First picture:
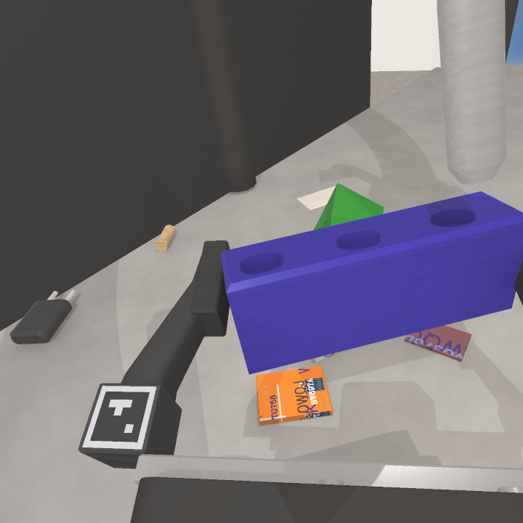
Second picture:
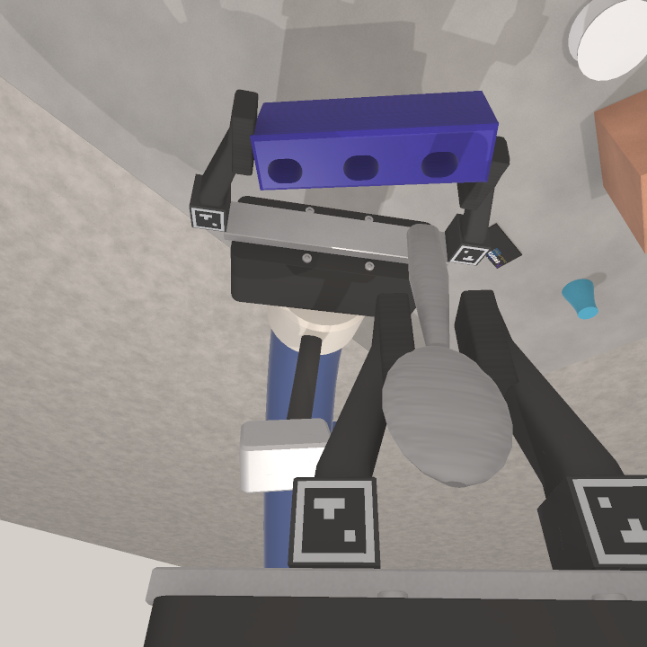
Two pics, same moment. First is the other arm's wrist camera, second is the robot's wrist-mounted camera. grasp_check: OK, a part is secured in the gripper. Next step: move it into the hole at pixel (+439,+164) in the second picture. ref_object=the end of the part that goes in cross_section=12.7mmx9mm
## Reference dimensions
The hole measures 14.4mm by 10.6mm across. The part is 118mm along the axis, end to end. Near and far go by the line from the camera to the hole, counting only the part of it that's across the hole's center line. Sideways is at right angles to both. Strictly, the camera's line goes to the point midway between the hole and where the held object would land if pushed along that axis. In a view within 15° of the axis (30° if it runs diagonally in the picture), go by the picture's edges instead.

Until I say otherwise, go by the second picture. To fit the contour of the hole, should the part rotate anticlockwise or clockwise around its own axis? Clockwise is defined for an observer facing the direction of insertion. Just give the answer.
anticlockwise
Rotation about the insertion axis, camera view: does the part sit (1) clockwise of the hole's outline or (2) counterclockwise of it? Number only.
1
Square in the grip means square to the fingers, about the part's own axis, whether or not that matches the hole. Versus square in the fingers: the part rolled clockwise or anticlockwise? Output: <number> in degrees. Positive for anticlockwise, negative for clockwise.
-7
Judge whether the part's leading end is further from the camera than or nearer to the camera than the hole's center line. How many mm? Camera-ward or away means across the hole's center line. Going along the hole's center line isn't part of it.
15.0 mm further
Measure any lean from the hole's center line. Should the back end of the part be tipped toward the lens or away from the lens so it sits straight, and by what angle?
Away from the lens, 12°
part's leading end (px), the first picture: [476, 179]
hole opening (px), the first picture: [452, 217]
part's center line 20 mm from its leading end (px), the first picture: [473, 93]
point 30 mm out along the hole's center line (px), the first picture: [464, 118]
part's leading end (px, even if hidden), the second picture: [422, 231]
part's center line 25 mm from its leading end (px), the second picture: [426, 259]
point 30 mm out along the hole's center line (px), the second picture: [449, 204]
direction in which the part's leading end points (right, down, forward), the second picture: [0.12, -0.56, 0.82]
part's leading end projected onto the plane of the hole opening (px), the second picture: [418, 204]
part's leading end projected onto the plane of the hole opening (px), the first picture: [466, 248]
